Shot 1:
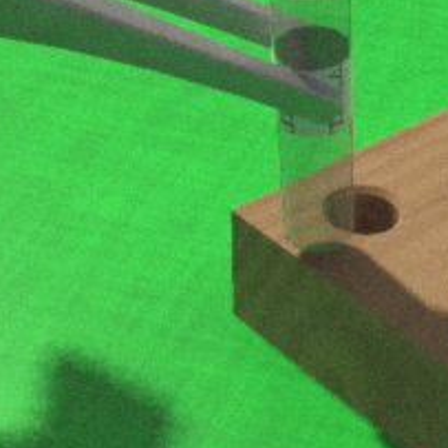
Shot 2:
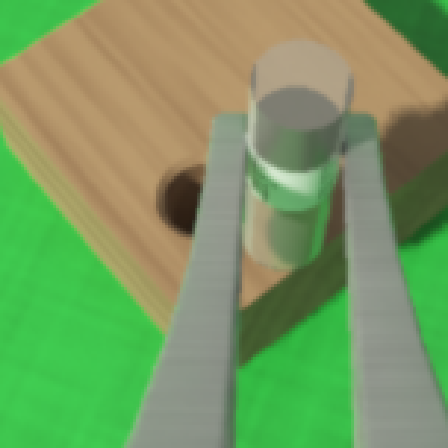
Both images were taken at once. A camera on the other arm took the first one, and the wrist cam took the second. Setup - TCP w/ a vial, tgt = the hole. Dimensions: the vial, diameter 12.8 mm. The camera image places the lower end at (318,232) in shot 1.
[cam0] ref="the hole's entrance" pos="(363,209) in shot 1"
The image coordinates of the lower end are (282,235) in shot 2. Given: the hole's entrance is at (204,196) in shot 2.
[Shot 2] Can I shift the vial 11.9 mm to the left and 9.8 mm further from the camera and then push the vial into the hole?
No. Swing the vial's rear end 3° to the left and 3° further from the camera, pivoting on its lower end. Then make that move, and guide it straight in.
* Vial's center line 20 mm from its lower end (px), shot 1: (315,138)
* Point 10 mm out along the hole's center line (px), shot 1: (365,163)
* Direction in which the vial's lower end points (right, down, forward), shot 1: [0.03, 0.66, 0.75]
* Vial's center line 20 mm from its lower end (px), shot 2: (289,182)
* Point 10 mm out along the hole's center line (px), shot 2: (200,167)
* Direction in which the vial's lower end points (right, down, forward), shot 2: [-0.06, 0.54, 0.84]
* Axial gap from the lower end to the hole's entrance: 3.9 mm
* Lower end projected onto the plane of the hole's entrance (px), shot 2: (283,245)
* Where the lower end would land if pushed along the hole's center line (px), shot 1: (317,250)

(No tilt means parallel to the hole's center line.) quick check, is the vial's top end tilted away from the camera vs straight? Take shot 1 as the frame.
no

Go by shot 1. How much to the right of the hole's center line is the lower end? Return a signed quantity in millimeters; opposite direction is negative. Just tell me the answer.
-8.0

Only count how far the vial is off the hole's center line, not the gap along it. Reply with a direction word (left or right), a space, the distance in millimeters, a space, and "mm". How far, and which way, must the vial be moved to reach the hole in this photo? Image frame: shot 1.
right 8.0 mm
